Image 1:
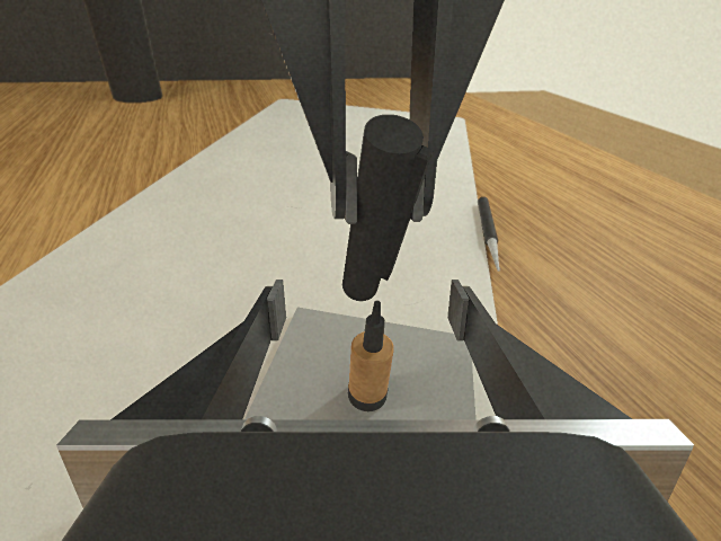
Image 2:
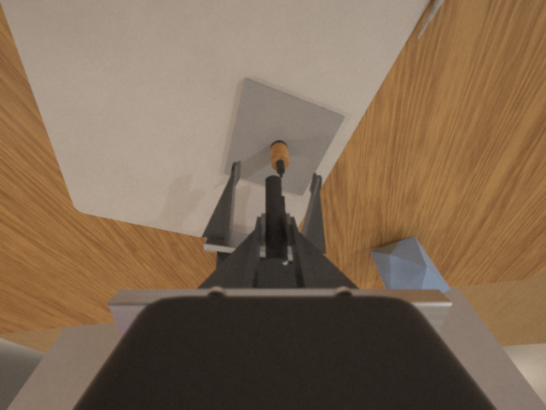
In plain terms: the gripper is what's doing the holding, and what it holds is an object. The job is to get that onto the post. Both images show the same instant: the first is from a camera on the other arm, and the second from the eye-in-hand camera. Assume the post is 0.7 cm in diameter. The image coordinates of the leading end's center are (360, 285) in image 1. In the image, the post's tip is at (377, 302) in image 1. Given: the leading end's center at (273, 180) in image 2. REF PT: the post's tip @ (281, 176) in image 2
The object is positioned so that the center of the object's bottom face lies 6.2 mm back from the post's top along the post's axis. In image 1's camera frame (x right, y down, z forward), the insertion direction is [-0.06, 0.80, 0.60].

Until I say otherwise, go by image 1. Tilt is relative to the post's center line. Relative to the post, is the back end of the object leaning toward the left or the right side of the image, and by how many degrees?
Toward the right side, 5 degrees
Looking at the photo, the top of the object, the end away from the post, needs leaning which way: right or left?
left
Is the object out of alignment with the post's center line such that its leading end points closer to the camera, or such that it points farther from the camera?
farther
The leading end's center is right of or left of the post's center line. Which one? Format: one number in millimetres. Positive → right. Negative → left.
-5.8
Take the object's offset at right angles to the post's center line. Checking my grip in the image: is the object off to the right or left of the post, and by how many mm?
Left, 5.8 mm
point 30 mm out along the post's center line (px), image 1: (386, 218)
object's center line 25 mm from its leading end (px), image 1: (371, 235)
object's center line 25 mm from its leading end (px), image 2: (274, 212)
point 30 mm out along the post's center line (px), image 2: (283, 203)
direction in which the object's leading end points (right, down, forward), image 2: [-0.02, -0.87, 0.50]
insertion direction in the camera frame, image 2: [-0.01, -0.64, 0.77]
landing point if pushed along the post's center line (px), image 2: (273, 175)
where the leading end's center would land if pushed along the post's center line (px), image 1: (358, 301)
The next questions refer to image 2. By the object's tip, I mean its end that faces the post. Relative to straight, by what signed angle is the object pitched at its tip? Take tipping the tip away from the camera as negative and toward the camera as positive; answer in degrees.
+20°
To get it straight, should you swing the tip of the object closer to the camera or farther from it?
farther
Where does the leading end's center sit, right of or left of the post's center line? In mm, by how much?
5.6 mm left
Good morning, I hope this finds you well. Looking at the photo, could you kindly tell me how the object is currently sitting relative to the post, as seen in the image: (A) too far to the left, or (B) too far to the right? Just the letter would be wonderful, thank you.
A
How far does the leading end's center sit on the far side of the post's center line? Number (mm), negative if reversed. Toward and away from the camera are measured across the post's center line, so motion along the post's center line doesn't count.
-1.6
